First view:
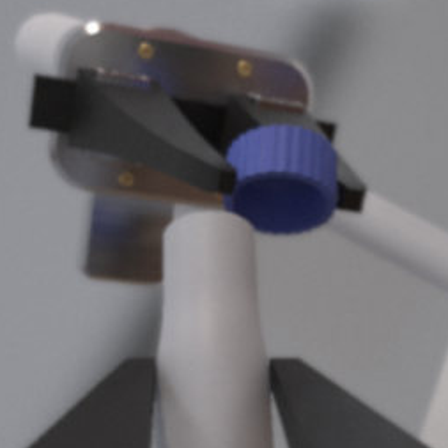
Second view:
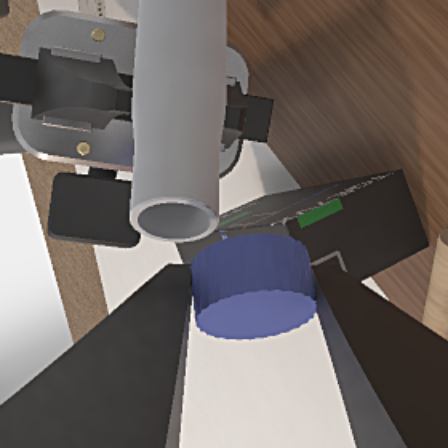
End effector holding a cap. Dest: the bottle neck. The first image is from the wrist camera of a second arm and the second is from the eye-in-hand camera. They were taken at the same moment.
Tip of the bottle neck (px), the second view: [174, 221]
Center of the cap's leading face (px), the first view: [279, 205]
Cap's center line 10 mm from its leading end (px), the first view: [281, 167]
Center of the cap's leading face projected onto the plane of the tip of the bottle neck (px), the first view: [281, 242]

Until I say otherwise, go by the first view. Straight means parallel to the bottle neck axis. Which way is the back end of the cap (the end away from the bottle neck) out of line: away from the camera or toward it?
Away from the camera

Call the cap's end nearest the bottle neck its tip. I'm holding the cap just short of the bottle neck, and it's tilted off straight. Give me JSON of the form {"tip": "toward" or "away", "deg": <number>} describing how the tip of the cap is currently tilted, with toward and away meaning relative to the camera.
{"tip": "toward", "deg": 2}

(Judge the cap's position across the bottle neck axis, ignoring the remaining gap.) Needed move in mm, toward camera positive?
4.6 mm

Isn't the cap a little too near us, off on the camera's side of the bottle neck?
No
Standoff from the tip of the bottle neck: 9.1 mm
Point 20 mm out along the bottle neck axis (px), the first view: [207, 154]
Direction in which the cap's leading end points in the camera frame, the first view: [-0.11, 0.88, -0.46]
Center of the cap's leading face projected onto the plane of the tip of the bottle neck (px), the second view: [248, 223]
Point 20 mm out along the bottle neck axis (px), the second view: [170, 310]

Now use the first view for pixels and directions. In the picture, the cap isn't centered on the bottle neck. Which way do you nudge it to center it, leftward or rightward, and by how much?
Leftward, 14.8 mm
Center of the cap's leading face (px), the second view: [249, 262]
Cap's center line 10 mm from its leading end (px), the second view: [255, 307]

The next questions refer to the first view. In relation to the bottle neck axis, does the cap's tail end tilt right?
Yes

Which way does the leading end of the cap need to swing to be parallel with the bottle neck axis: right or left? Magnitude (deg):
Right, 6°
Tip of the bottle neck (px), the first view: [209, 234]
